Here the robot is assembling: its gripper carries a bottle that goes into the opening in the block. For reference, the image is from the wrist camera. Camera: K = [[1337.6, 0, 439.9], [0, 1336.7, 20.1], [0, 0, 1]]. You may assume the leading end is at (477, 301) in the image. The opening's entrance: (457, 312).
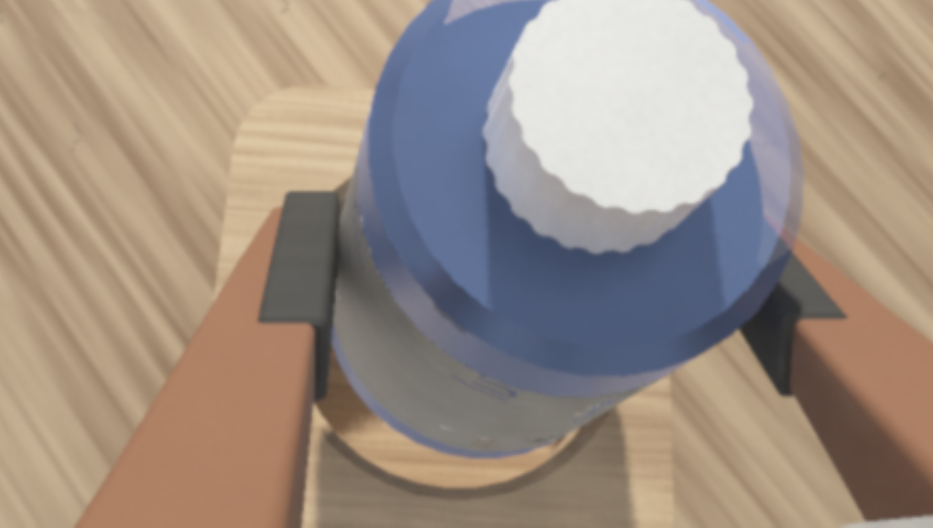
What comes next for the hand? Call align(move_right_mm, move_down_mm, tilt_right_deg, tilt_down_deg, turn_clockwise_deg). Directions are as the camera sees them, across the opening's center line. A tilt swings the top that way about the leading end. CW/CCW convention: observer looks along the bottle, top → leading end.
align(-1.7, -0.4, -2, -1, 0)

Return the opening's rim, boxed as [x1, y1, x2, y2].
[291, 156, 618, 485]

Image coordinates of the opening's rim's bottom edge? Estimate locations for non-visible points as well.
(458, 485)

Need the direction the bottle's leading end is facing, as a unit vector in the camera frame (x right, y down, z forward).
[-0.14, 0.41, 0.90]

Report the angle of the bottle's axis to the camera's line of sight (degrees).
15.9

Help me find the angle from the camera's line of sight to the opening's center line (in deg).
14.9

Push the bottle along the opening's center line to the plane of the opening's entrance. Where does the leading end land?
(469, 315)

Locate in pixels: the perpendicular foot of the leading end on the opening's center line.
(464, 297)

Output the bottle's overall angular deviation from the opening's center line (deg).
2.1
